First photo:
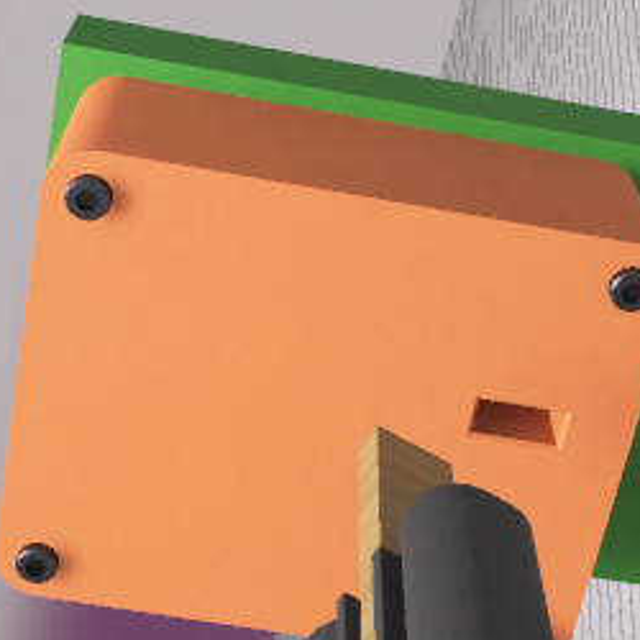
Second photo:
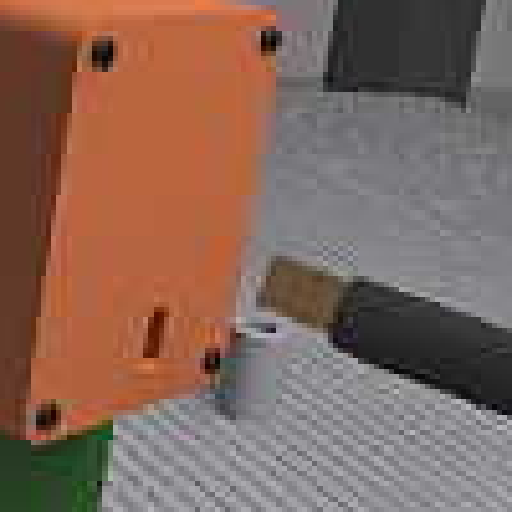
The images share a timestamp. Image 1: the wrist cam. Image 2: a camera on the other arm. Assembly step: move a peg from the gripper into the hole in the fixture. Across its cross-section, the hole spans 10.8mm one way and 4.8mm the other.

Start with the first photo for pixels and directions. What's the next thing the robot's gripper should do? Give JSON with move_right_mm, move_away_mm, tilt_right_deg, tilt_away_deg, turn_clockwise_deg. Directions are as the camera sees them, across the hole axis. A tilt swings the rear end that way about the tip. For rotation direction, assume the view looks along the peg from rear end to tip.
{"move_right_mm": 13.1, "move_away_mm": 10.2, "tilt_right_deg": 1, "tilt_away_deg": -3, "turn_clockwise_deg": -21}
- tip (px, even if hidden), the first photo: [405, 451]
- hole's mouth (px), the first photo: [518, 424]
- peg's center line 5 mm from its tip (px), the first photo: [407, 481]
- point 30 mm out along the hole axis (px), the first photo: [552, 585]
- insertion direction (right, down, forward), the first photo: [-0.01, -0.37, 0.93]
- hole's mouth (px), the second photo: [155, 337]
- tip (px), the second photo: [267, 280]
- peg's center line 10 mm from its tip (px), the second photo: [314, 298]
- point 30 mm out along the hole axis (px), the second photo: [293, 392]
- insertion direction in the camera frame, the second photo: [-0.77, -0.31, 0.56]
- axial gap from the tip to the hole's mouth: 17.9 mm
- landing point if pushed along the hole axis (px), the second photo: [186, 251]
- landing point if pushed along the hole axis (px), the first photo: [398, 366]
